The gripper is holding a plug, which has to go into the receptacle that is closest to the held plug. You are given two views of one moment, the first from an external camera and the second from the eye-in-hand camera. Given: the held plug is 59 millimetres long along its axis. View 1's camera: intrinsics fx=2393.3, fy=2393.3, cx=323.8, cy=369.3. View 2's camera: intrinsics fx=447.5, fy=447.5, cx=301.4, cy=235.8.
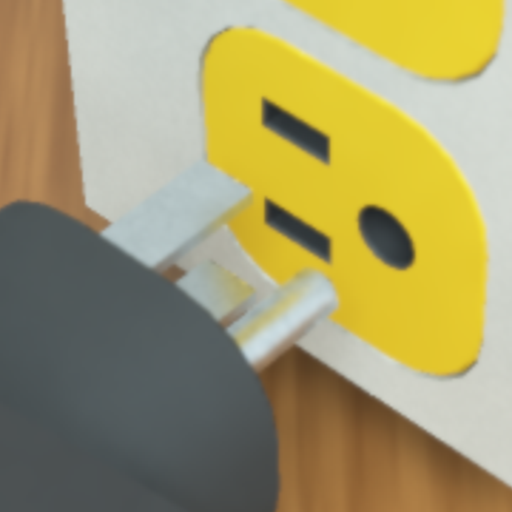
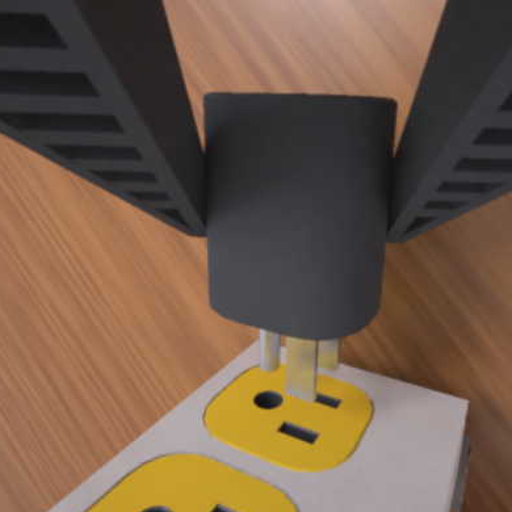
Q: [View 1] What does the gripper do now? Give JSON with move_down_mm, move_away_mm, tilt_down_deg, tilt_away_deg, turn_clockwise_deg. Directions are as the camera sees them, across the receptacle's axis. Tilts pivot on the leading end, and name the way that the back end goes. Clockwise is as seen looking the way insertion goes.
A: {"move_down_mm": 0.2, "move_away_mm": -0.1, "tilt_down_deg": 0, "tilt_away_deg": 0, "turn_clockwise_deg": 0}
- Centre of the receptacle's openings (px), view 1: (337, 207)
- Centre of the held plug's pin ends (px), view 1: (273, 255)
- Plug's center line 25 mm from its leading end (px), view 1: (74, 412)
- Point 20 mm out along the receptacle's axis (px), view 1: (186, 326)
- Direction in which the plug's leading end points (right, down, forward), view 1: [0.67, -0.56, 0.50]
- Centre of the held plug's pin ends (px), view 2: (292, 374)
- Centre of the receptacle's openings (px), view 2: (290, 407)
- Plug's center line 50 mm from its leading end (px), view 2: (299, 145)
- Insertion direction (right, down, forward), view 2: [-0.03, 0.96, 0.28]
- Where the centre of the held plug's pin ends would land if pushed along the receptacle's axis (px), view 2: (291, 407)
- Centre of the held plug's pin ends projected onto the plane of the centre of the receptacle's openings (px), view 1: (336, 206)

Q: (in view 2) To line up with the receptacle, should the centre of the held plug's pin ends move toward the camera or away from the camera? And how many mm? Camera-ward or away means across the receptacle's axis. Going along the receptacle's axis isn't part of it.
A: Away, 0.1 mm
